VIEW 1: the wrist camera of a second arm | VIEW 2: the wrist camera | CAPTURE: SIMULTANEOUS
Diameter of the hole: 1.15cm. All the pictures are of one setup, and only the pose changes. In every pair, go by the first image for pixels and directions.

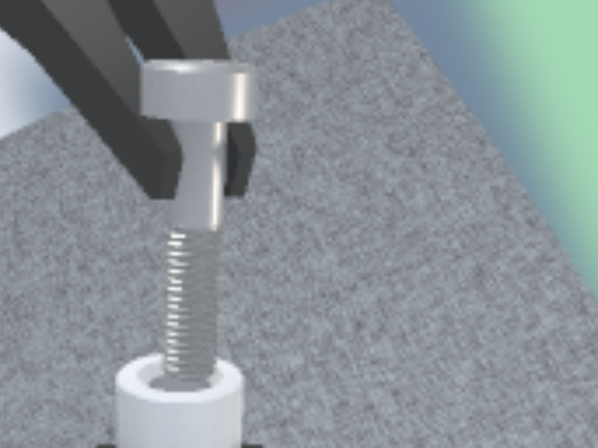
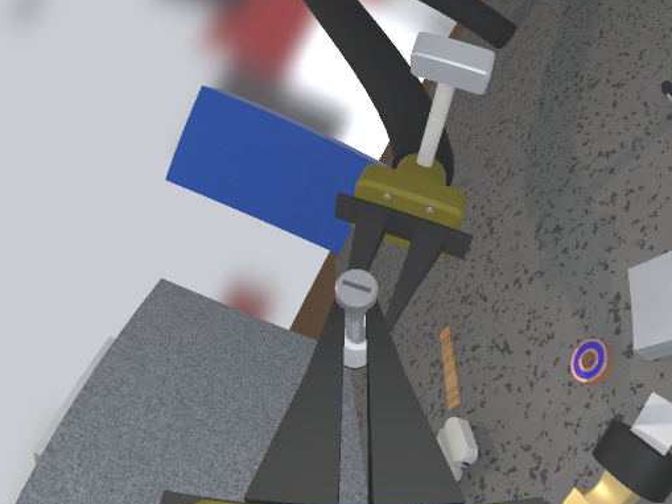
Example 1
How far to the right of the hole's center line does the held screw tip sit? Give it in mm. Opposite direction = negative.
2
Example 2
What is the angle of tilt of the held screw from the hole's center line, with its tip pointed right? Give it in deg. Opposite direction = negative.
-1
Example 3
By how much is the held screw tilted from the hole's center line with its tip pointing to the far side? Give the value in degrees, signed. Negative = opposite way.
-2
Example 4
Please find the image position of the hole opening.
(179, 375)
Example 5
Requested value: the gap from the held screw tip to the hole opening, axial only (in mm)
0

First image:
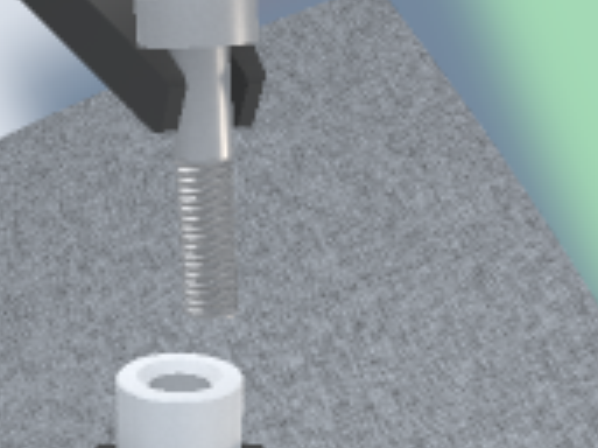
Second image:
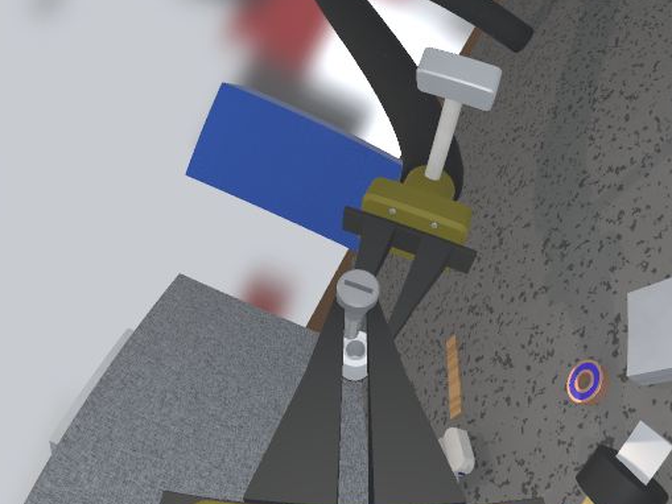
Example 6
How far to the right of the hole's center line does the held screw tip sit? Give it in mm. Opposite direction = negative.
5
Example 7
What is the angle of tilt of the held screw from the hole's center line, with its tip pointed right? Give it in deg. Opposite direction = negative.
3
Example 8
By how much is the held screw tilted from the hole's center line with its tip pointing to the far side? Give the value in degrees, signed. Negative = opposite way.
1
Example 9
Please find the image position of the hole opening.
(179, 375)
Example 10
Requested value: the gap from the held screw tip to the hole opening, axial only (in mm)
13

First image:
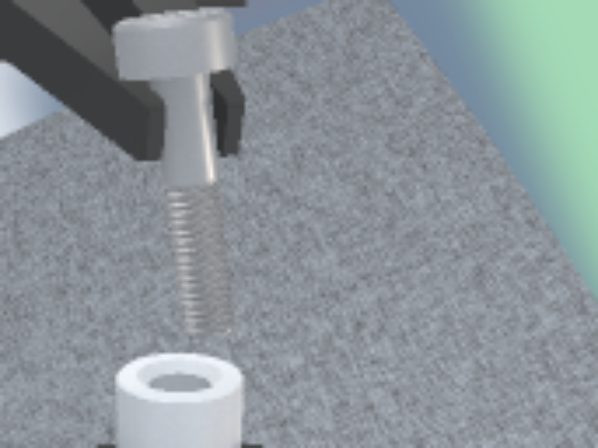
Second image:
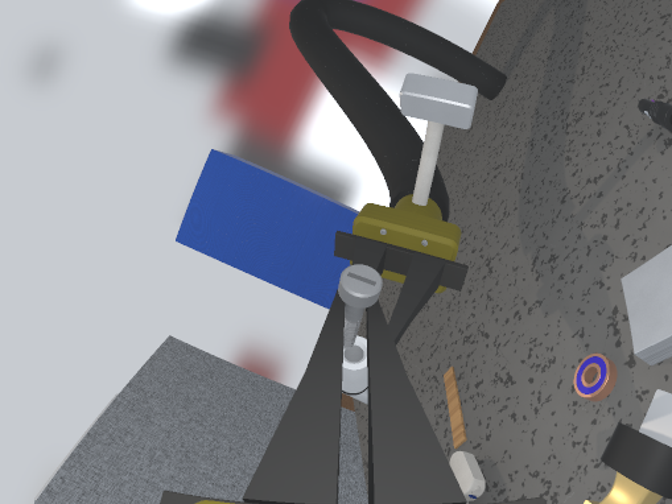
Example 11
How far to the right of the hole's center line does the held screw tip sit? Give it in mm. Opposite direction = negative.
5
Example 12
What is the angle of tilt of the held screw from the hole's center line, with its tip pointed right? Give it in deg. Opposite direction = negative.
7
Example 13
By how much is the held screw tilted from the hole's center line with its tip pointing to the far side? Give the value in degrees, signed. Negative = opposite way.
2
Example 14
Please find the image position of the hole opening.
(179, 375)
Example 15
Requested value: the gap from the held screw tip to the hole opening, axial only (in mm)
9

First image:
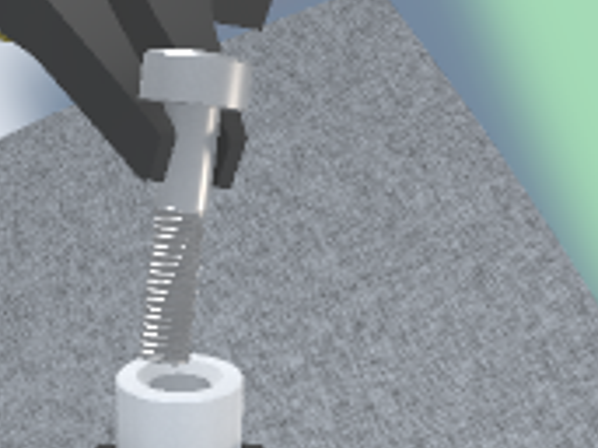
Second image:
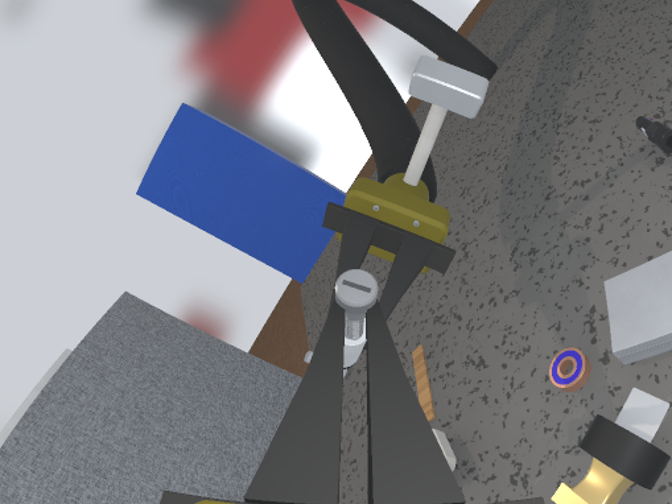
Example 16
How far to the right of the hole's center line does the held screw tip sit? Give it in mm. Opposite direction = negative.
-3
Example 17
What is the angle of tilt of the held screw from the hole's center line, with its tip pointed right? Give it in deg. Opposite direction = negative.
-6
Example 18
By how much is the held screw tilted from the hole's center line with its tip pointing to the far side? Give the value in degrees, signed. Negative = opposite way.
-9
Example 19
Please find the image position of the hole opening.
(179, 375)
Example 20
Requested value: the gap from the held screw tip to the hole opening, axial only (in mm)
2
